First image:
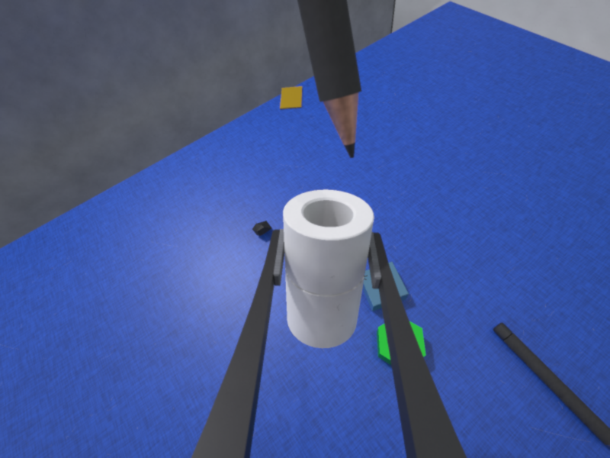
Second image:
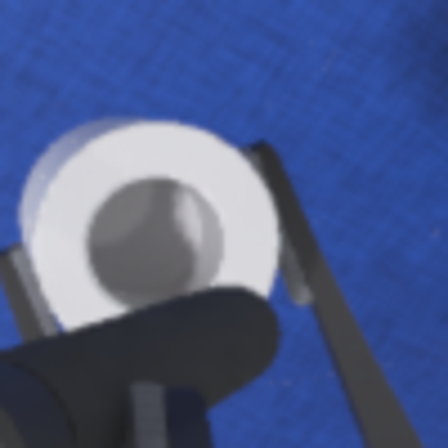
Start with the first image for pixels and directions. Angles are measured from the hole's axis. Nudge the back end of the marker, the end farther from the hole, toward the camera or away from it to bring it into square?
Toward the camera
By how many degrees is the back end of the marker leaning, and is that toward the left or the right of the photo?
16°, toward the left.
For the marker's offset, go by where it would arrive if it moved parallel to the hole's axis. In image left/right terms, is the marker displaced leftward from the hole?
No
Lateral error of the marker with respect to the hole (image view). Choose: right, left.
Right
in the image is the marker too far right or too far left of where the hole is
too far right
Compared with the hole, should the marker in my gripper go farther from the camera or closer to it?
It should go farther from the camera.
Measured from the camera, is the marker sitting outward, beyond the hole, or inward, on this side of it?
Inward
